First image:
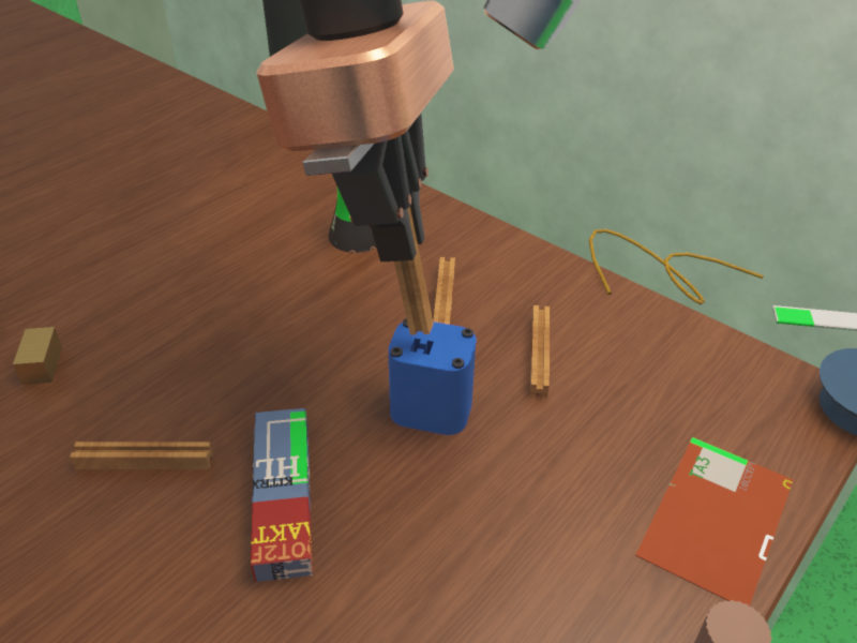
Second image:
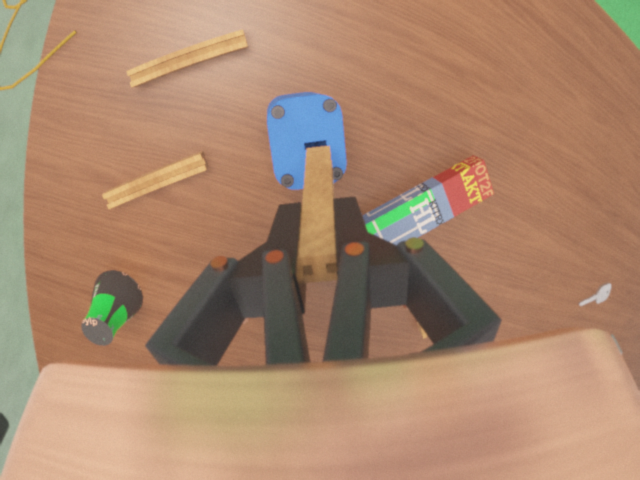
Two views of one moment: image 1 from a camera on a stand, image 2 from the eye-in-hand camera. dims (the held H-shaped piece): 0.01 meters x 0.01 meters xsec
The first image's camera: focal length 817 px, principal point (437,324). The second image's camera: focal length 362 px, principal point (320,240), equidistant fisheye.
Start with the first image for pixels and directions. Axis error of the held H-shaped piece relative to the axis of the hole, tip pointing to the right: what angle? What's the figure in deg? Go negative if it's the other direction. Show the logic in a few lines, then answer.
Tip at (421,329)
30 mm back along its center line: (411,277)
If it were straight, that would be at (422,283)
The difference has a component of 11.2 px to the left
At about 2.05 px/mm, that's 11.2 / 2.05 = 5.5 mm
Its back end leans asin(5.5 / 30) = 11° that way, so its tip points to the right
Final answer: +11
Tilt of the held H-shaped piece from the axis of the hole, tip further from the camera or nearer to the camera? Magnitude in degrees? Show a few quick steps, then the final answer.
Tip at (421,329)
30 mm back along its center line: (411,277)
If it were straight, that would be at (422,283)
The difference has a component of 8.2 px further from the camera
At about 1.28 px/mm, that's 8.2 / 1.28 = 6.4 mm
Its back end leans asin(6.4 / 30) = 12° that way, so its tip points nearer to the camera
Final answer: Nearer, 12 degrees
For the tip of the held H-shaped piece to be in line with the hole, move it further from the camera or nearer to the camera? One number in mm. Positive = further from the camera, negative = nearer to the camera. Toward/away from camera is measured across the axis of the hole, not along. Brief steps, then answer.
The first image: tip at (421,329), hole at (421,346)
The second image: tip at (319,157), hole at (316,152)
Let g be the gap along the axis, d the offset away from the first image's camera, and s the offset to the right in the first image
s ≈ 0.0 mm
In the first image it looks 8.5 mm out along the axis: 0.73 g + 0.69 d = 8.5
In the second image it looks -0.1 mm across the axis (right is positive): -0.97 d + 0.23 s = -0.1
Solving: g = 11.5 mm, d = 0.1 mm
Final answer: -0.1
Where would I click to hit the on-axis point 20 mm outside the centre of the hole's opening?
(421,317)
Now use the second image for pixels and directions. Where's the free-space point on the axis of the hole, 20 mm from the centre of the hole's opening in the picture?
(322,161)
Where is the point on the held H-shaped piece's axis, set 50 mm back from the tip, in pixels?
(319,227)
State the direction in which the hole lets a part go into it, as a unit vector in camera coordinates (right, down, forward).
[-0.14, -0.42, 0.90]
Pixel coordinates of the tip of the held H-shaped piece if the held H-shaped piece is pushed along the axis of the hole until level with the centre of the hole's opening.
(316,152)
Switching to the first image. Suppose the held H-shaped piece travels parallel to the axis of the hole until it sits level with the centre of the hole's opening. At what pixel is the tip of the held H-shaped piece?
(421,346)
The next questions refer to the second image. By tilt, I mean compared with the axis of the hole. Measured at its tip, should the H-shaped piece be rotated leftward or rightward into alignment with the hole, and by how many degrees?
Leftward, 8°
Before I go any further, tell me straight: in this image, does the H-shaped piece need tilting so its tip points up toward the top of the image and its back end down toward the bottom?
No
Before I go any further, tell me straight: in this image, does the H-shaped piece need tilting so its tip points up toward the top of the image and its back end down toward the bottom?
No
